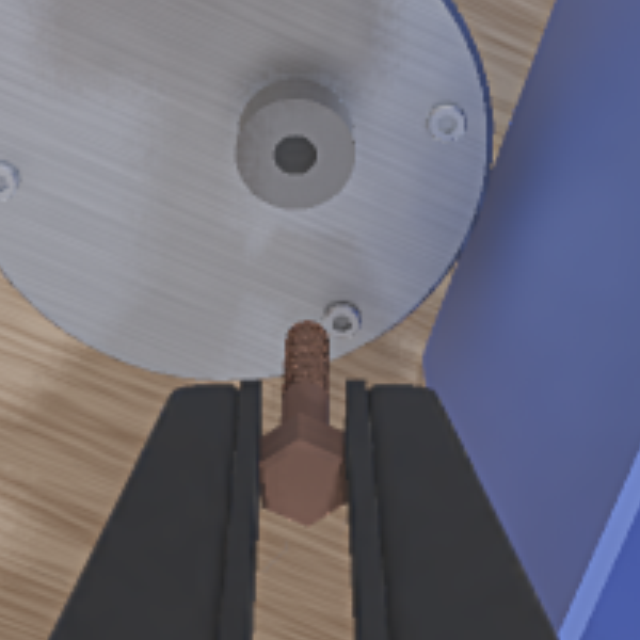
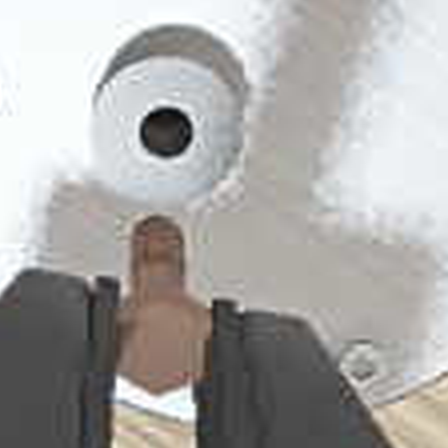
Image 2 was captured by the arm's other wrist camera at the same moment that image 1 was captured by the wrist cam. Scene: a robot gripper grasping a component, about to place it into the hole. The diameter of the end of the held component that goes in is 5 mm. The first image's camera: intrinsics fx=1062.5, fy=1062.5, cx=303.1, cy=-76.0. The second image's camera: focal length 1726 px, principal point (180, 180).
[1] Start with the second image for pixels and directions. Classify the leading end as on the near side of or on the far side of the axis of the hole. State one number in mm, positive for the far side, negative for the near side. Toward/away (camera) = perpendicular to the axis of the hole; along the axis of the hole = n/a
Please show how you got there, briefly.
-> The second image: leading end at (156, 238), hole at (166, 132)
The first image: leading end at (307, 339), hole at (295, 155)
Let g be the gap along the axis, d the offset away from the second image's camera, and s the offset to the right in the second image
s ≈ -1.2 mm
In the second image it looks 9.8 mm out along the axis: 0.28 g + 0.96 d + 0.01 s = 9.8
In the first image it looks 20.0 mm out along the axis: 0.43 g - 0.87 d + 0.22 s = 20.0
Solving: g = 42.6 mm, d = -2.2 mm
So: -2.2
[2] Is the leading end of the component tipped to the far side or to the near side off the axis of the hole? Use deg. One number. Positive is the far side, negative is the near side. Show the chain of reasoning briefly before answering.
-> Leading end at (156, 238)
20 mm back along its center line: (160, 333)
If it were straight, that would be at (158, 321)
The difference has a component of 12.5 px to the far side
At about 11.3 px/mm, that's 12.5 / 11.3 = 1.1 mm
Its rear end leans asin(1.1 / 20) = 3° that way, so its leading end points to the near side
So: -3
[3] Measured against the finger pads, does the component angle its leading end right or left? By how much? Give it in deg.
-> 1° left
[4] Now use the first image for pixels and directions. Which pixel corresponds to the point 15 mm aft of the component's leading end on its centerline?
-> (305, 426)
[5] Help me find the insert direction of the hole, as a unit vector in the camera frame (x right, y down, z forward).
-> [0.00, -0.23, 0.97]
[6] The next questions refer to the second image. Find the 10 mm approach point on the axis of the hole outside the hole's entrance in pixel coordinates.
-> (167, 158)
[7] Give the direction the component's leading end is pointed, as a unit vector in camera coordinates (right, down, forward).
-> [-0.03, -0.36, 0.93]
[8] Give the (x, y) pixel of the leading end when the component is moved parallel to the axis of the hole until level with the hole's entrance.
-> (155, 114)
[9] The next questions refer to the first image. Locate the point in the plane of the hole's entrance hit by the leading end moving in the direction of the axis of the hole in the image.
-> (306, 166)
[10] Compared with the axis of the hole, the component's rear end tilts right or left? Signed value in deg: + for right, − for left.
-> -1
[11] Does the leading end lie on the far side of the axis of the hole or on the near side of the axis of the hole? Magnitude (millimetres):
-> 1.9 mm to the far side
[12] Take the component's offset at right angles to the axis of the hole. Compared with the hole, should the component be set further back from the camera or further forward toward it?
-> Further forward
